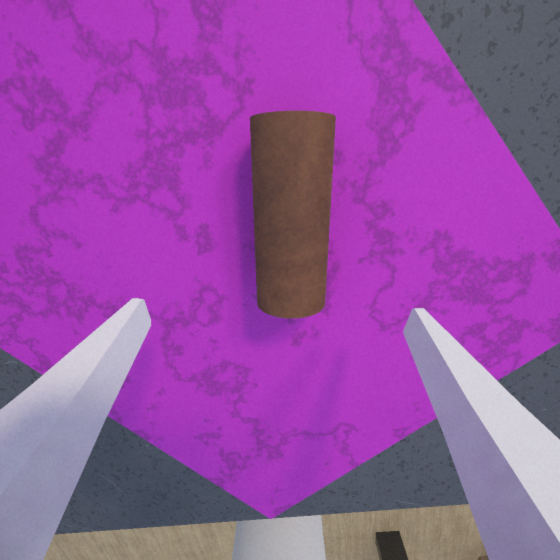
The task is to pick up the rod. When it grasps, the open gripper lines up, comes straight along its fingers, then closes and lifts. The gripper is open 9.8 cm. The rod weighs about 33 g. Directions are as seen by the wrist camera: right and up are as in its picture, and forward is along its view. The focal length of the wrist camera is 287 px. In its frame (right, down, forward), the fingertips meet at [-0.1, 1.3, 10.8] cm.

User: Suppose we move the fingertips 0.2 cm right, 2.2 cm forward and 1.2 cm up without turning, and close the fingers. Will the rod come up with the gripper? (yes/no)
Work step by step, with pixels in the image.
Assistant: Open fingertips: [174, 278] and [390, 285]
Their height above the table: 1.2 cm
Way in: clear.
The fingers overlap it by 2.0 cm from their tips.
Width at the pads: 3.0 cm
Once gripped, the pads press on it head-on.
Weight: about 33 g
Center of mass: [291, 220]
The pads can hold that.
Answer: yes
